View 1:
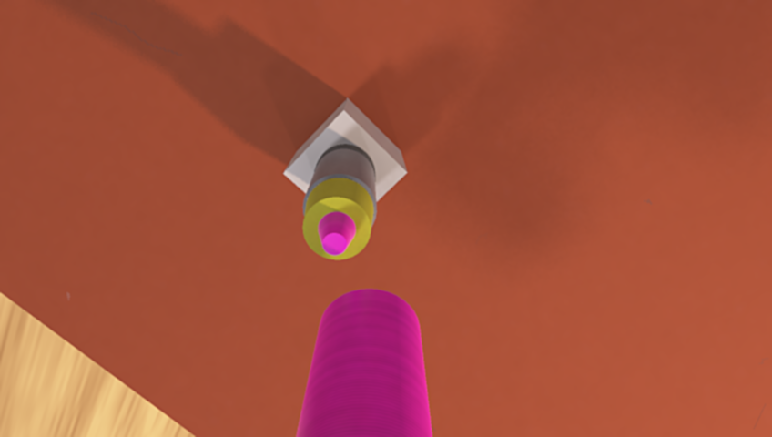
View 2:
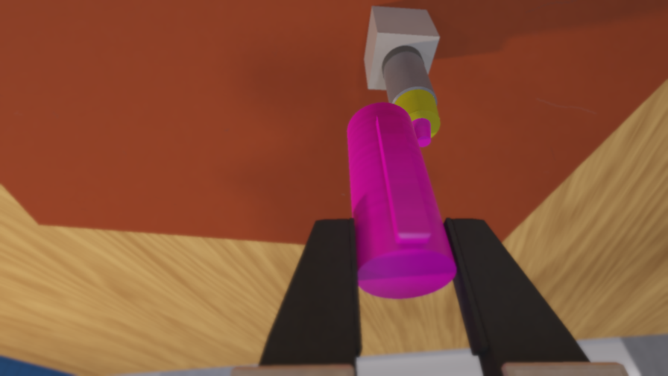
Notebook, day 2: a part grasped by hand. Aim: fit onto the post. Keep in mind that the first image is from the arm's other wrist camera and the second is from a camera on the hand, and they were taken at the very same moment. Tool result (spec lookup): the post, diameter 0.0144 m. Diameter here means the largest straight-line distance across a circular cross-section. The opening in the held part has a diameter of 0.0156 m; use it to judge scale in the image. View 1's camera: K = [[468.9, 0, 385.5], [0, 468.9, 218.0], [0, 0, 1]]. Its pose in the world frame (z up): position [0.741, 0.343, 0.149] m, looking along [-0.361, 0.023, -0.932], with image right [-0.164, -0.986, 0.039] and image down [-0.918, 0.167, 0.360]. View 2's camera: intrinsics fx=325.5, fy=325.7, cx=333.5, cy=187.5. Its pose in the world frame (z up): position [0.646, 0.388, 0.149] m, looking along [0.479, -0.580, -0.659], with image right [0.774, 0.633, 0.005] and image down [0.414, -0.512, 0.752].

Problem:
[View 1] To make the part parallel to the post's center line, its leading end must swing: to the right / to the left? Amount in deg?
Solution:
Left, 2 deg

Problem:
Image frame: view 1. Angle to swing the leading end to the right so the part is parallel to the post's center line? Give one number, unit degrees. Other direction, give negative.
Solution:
-2

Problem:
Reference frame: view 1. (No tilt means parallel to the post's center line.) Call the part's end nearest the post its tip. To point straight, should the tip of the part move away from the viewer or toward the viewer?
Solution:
away

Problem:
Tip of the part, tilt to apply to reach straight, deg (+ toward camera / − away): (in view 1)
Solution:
-2°

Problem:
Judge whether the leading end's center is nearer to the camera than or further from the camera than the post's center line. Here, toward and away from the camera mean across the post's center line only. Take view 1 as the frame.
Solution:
Further
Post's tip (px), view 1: (334, 244)
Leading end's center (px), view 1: (369, 330)
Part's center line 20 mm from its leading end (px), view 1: (365, 417)
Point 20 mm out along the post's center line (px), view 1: (325, 304)
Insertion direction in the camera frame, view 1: [-0.04, -0.36, 0.93]
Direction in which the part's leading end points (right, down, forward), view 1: [0.00, -0.39, 0.92]
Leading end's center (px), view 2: (379, 130)
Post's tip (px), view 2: (423, 141)
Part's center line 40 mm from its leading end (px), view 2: (401, 252)
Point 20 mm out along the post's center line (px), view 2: (437, 191)
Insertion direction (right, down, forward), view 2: [0.00, -0.75, 0.66]
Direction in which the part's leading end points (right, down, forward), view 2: [-0.01, -0.72, 0.70]
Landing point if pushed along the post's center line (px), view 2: (378, 121)
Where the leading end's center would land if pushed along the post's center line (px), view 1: (369, 318)

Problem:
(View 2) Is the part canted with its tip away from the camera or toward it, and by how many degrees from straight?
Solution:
Tip away from the camera, 3°

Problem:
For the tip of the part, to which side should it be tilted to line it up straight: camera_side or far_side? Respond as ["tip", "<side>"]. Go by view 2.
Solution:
["tip", "camera_side"]

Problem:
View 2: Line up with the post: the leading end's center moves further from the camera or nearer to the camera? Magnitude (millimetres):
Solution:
Further, 11.9 mm
